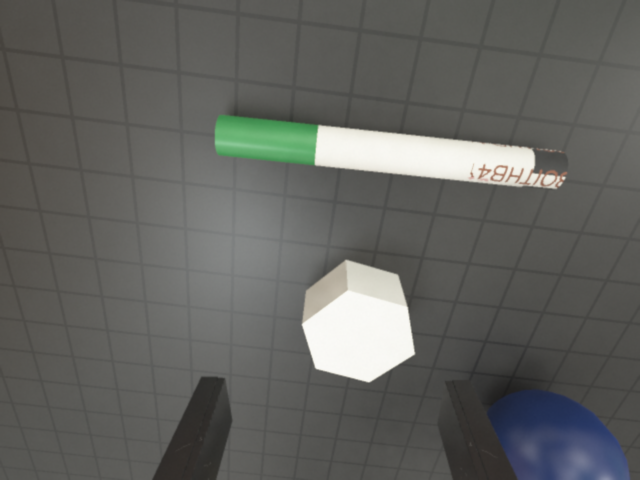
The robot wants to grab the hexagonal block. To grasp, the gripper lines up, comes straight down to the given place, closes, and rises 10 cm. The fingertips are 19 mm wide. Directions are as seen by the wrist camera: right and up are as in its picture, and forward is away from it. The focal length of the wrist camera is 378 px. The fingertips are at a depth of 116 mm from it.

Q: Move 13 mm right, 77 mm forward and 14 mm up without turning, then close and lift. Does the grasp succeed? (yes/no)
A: yes

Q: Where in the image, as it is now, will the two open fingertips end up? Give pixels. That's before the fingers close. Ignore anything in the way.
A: [291, 308] and [418, 309]

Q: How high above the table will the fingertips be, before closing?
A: 7 mm

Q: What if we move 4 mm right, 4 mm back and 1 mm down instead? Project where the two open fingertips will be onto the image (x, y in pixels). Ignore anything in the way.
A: [239, 409] and [459, 413]

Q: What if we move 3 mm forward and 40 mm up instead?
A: [231, 269] and [437, 270]

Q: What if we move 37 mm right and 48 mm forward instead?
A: [339, 352] and [489, 354]
